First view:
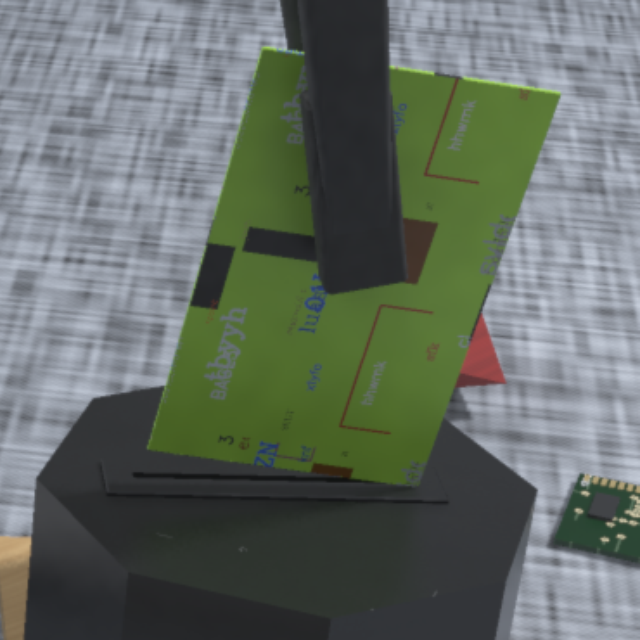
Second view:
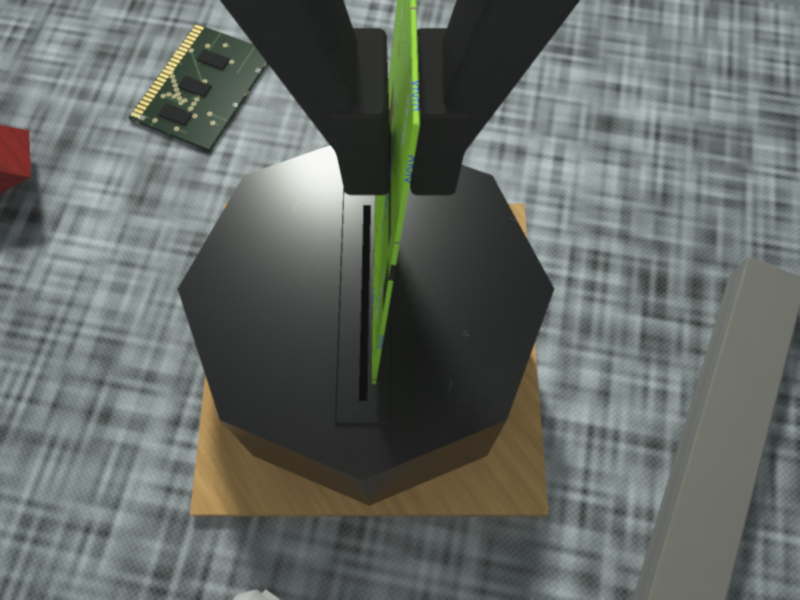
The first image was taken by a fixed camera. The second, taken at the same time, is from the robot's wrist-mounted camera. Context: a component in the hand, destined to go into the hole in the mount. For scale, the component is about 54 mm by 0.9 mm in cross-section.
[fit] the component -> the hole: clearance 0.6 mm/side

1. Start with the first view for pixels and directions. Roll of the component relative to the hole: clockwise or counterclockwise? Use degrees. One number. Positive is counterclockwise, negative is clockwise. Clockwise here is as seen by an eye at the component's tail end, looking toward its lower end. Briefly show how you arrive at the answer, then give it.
Across its lower end, its midline runs from (154, 450) to (410, 485)
Matched to the hole, that would run from (154, 450) to (410, 485)
So it's rolled about 0°
So: 0
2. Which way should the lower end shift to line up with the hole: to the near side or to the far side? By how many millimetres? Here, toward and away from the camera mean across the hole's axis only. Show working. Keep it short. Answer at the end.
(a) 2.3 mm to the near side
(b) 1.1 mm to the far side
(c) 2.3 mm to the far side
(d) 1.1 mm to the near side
The first view: lower end at (282, 468), hole at (273, 478)
The second view: lower end at (374, 287), hole at (365, 297)
Let g be the gap along the axis, d the offset away from the first view's camera, and s the offset to the right in the first view
s ≈ 1.6 mm
In the first view it looks 2.2 mm out along the axis: 0.88 g + 0.48 d = 2.2
In the second view it looks 2.7 mm across the axis (right is positive): -0.94 d + 0.33 s = 2.7
Solving: g = 3.8 mm, d = -2.3 mm
So: c
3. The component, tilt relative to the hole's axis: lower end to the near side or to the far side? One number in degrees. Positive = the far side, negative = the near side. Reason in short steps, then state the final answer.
If it were straight, the component would be seen about 62° from end-on
It's seen about 58° from end-on
Its tail end leans 62 - 58 = 4° to the near side, so its lower end points to the far side
So: 4
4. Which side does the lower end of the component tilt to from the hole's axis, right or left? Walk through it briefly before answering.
Lower end at (282, 468)
50 mm back along its center line: (354, 246)
If it were straight, that would be at (314, 231)
The difference has a component of 41.9 px right
At about 5.53 px/mm, that's 41.9 / 5.53 = 7.6 mm
Its tail end leans asin(7.6 / 50) = 9° that way, so its lower end points left
So: left
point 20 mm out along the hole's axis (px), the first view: (284, 387)
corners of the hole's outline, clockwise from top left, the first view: (133, 472), (411, 478), (413, 484), (134, 477)
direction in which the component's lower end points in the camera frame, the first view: [-0.16, 0.80, 0.58]
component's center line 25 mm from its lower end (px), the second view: (382, 229)
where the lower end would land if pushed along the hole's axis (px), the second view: (375, 293)
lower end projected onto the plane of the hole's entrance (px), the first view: (280, 484)
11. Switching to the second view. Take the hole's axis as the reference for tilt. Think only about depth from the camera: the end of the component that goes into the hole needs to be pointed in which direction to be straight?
Away from the camera
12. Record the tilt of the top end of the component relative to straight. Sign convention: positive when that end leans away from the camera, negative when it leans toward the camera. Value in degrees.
7°
